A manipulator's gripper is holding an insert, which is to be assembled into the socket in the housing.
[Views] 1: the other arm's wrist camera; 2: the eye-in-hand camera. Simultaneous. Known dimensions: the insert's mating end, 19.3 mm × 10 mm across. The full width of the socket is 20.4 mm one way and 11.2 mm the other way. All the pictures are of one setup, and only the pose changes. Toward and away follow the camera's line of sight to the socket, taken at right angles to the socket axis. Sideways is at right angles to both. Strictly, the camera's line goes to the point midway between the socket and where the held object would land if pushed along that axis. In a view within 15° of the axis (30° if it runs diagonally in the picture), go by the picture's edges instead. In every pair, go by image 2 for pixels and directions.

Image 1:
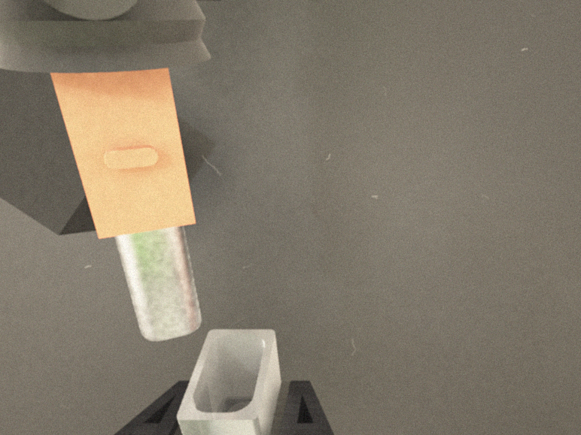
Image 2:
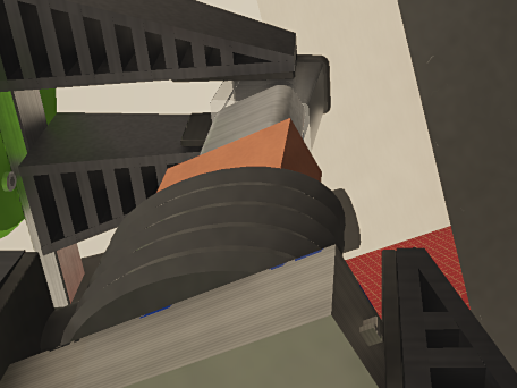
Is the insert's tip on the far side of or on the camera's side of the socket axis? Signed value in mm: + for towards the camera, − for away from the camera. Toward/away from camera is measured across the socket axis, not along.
+11
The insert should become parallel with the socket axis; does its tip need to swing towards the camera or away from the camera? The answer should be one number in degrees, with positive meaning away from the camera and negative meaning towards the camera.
-2
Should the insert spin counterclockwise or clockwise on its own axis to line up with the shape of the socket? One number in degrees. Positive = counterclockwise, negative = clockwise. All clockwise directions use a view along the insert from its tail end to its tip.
-24
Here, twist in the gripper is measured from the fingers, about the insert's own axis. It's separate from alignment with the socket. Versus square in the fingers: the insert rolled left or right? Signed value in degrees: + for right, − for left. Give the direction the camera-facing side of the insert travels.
-24

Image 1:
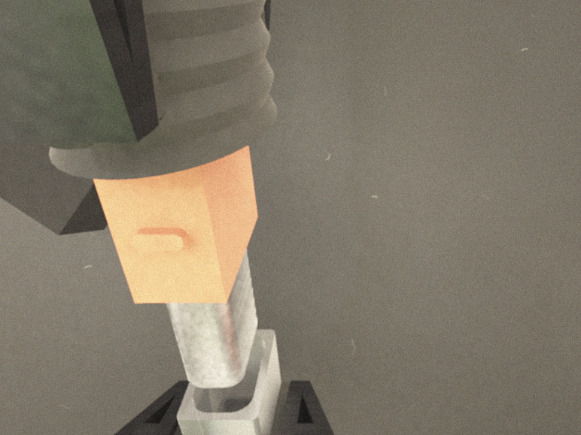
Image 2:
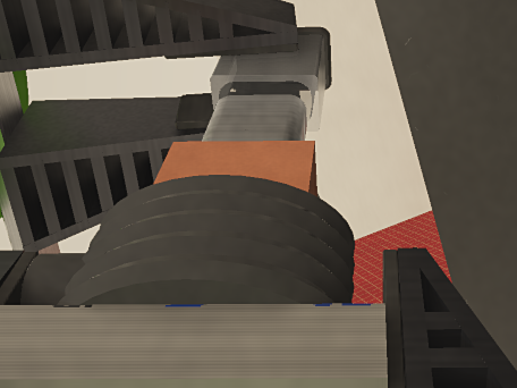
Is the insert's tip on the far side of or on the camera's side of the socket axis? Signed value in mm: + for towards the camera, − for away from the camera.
0
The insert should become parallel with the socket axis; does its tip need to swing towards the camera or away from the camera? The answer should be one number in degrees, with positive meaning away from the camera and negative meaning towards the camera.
0
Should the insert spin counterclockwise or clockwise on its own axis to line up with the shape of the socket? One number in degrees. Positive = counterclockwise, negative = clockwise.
0
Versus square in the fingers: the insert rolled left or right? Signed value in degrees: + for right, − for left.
0

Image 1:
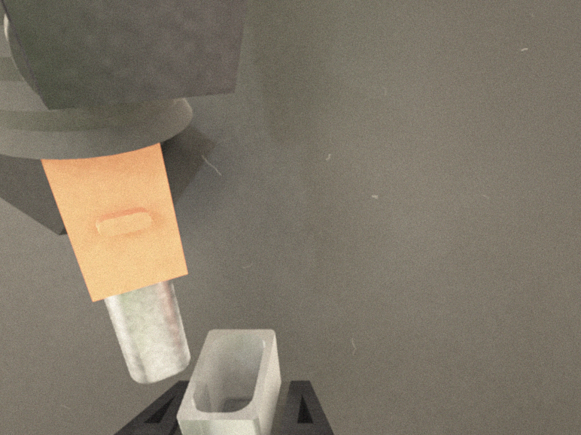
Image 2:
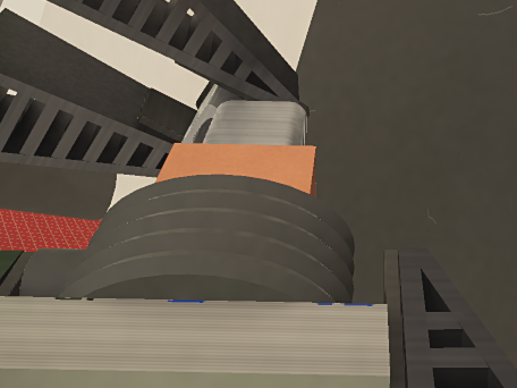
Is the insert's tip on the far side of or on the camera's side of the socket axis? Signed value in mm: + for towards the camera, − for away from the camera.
+13
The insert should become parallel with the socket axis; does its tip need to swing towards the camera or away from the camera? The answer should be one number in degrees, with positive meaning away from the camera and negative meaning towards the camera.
+1
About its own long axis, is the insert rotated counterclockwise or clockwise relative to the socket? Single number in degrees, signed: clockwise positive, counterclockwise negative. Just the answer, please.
-33
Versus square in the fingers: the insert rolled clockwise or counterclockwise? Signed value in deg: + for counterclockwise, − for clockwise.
-2

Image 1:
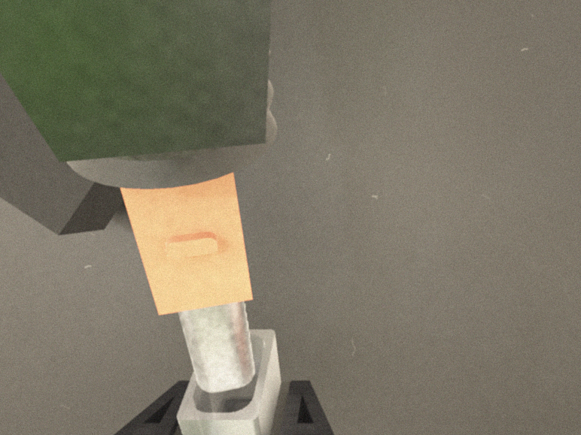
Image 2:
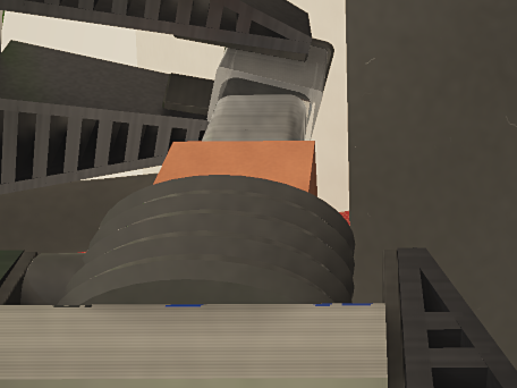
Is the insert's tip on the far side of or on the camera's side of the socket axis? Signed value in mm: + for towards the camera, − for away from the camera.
0
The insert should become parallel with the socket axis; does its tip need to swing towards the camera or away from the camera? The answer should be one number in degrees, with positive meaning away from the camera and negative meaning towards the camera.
0
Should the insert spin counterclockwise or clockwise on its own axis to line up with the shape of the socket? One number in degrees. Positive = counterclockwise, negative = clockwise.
-16
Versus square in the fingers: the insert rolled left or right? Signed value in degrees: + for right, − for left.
0
